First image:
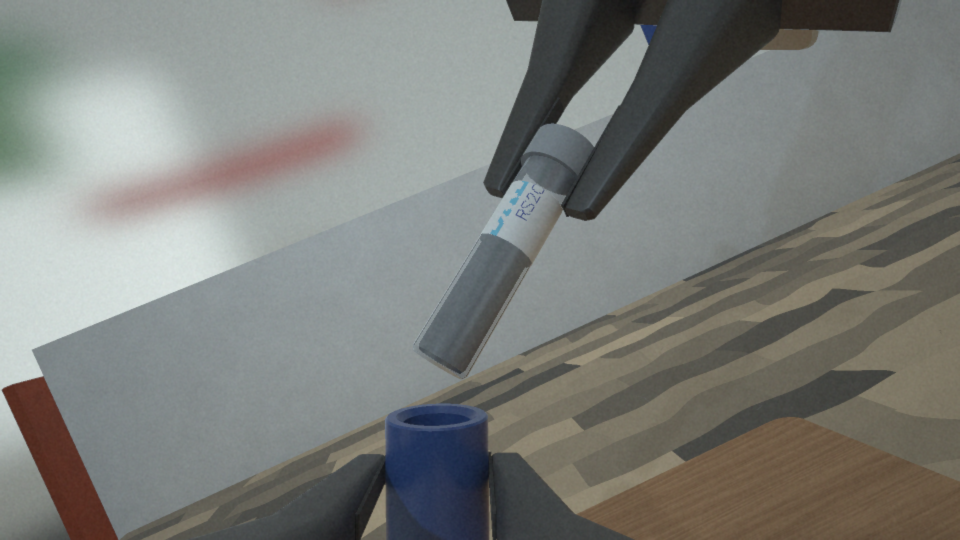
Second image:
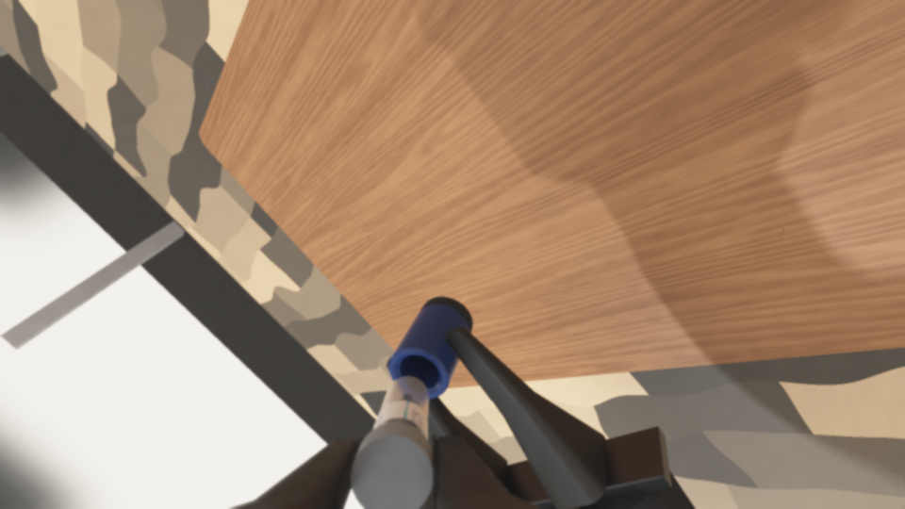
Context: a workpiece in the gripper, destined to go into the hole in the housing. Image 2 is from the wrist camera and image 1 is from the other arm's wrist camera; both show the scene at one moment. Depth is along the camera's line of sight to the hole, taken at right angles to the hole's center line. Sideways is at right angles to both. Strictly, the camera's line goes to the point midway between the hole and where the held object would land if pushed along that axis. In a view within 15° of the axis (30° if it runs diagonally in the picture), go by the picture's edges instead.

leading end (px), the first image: (437, 364)
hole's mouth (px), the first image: (437, 414)
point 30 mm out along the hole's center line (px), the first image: (435, 268)
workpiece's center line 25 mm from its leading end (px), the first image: (497, 264)
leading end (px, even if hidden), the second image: (407, 396)
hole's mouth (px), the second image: (418, 374)
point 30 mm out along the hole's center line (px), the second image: (380, 446)
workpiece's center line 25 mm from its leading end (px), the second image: (402, 422)
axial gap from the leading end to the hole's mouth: 10.2 mm
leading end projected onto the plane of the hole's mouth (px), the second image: (418, 375)
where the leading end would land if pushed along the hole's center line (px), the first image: (437, 415)

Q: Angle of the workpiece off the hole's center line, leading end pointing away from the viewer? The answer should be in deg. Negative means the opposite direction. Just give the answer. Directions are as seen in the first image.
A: -13

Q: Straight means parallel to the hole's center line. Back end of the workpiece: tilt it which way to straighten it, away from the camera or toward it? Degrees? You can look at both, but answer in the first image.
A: Toward the camera, 13°

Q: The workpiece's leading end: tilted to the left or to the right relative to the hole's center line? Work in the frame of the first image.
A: left

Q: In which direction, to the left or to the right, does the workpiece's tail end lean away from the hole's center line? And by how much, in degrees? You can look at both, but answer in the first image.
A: right, 32 degrees

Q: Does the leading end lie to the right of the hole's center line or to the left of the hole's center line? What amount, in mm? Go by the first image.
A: right, 0.2 mm

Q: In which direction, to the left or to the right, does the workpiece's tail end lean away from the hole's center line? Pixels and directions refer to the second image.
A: right

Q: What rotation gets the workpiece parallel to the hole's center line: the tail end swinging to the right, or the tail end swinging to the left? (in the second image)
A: left
